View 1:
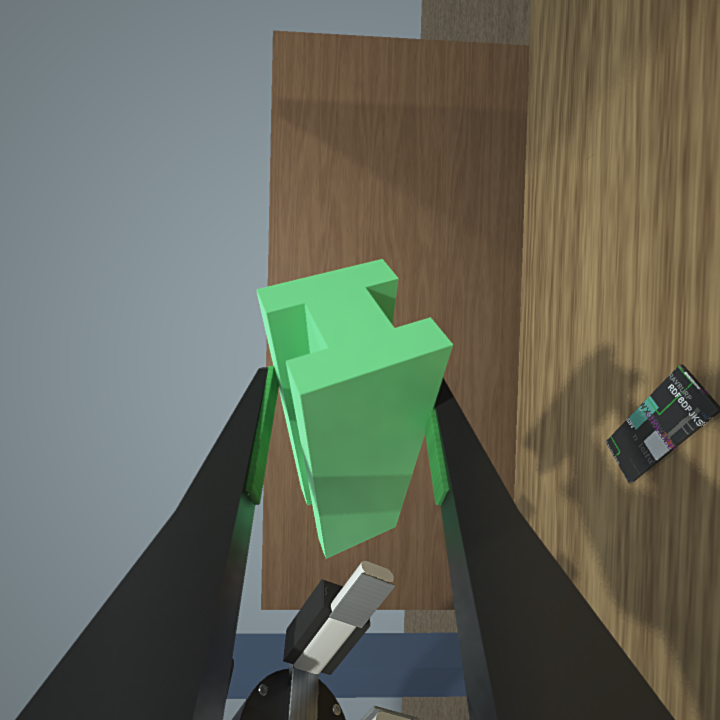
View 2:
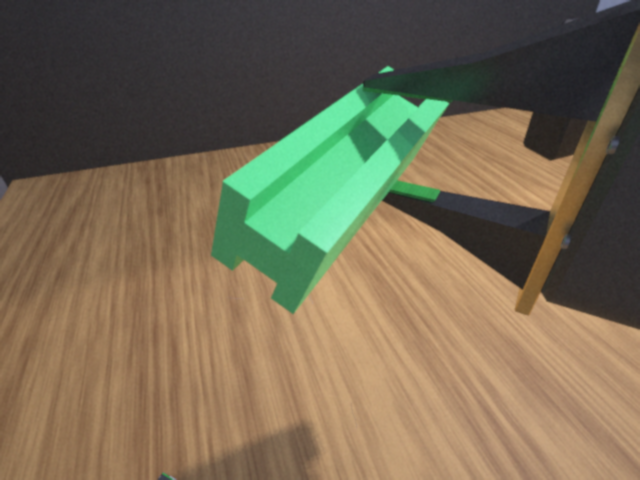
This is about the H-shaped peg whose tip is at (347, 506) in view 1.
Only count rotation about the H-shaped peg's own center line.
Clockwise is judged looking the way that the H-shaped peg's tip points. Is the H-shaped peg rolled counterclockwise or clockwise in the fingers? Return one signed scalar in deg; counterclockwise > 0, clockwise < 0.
+23
